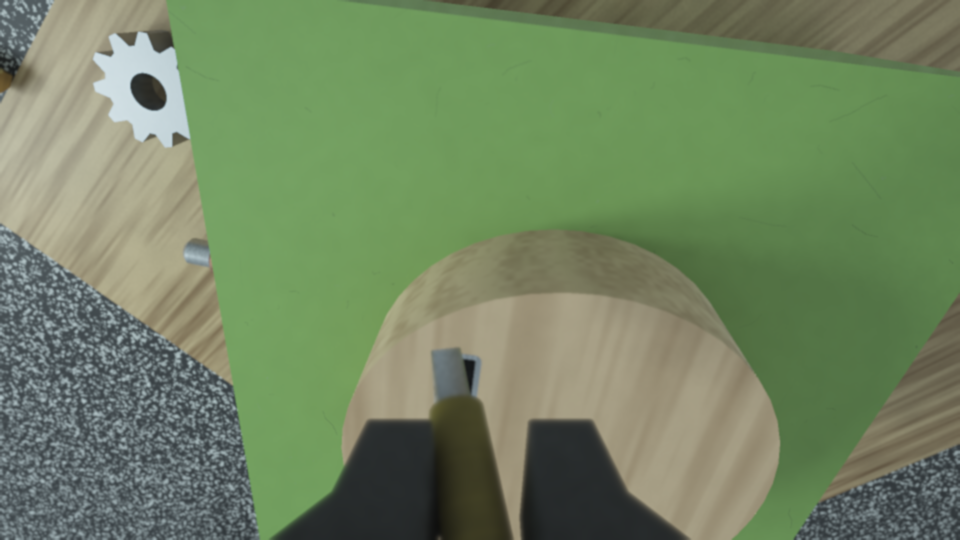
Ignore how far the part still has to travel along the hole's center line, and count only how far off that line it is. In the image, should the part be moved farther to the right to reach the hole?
Yes

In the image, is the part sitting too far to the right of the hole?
No

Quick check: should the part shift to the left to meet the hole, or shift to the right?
It should shift to the right.

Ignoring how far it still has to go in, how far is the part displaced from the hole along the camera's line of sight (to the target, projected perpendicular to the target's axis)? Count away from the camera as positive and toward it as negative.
-17.4 mm

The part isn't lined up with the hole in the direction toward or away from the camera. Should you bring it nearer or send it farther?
Farther

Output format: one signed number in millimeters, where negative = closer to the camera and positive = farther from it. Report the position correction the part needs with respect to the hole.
17.4

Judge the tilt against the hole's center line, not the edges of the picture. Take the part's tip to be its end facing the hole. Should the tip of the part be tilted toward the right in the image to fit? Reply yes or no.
yes

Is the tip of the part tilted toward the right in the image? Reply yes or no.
no

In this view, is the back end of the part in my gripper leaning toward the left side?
No

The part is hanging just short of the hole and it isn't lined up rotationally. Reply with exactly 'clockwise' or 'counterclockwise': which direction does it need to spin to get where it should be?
clockwise

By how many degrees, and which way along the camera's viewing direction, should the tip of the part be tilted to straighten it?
3.9° away from the camera

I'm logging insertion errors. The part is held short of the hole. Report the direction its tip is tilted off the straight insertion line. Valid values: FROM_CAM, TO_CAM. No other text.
TO_CAM

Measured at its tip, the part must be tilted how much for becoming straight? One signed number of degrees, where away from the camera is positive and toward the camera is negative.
+3.9°
